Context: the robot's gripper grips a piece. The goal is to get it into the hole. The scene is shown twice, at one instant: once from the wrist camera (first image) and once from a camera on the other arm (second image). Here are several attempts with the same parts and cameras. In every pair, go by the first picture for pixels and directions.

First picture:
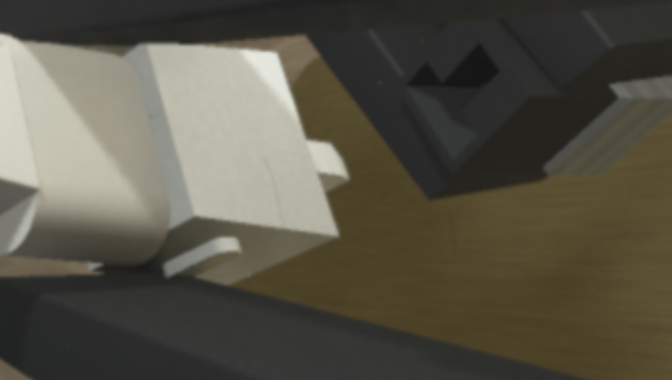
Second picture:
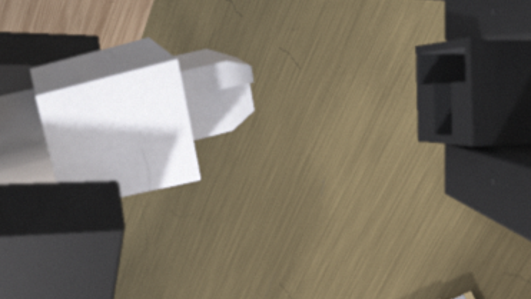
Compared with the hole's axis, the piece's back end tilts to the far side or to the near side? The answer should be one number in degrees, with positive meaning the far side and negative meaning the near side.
-12

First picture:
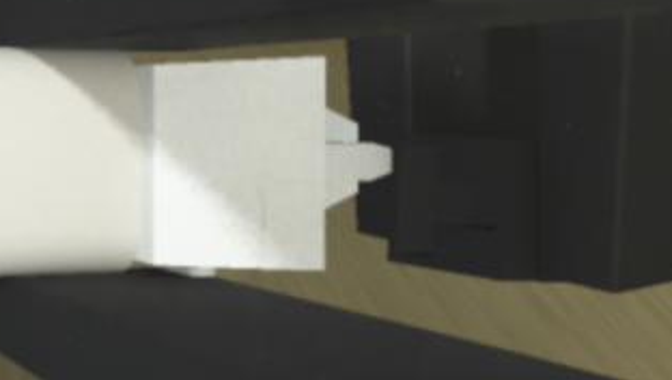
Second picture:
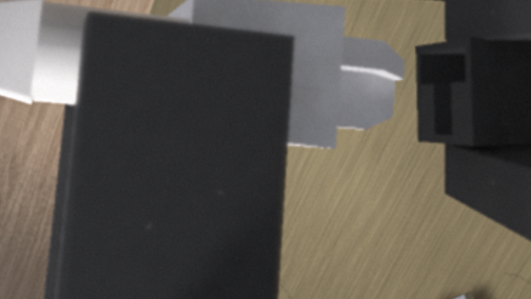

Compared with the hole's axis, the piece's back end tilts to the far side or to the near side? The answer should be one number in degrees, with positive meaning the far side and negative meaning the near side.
+6

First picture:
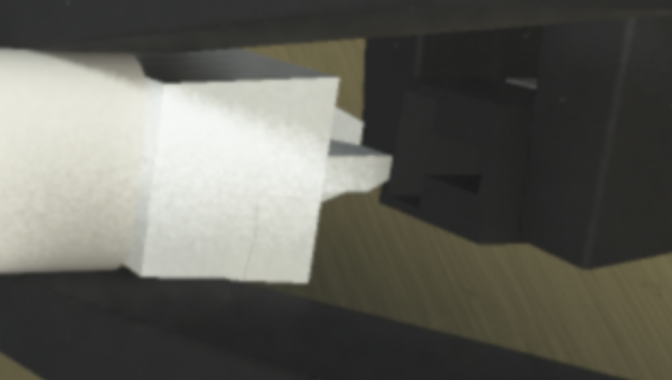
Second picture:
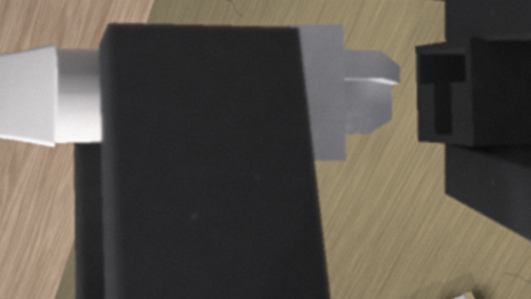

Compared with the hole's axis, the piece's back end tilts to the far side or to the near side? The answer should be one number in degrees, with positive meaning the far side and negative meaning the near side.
0

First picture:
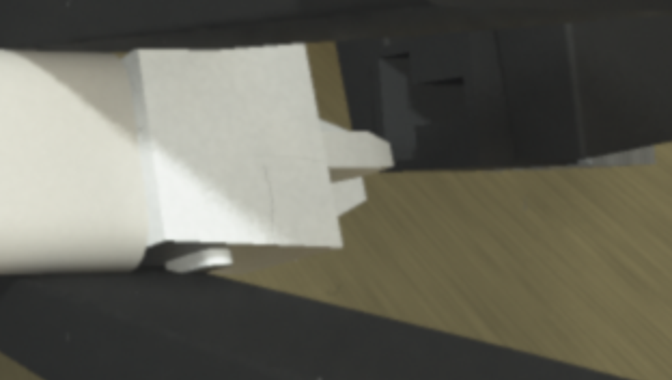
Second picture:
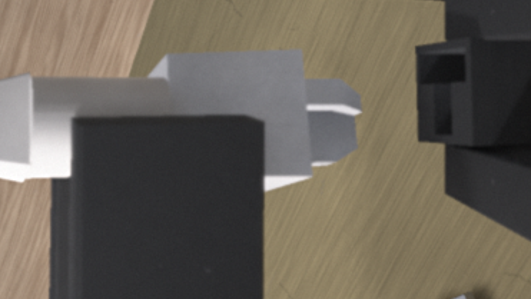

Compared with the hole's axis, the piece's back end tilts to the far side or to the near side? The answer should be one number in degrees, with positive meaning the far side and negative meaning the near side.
+1
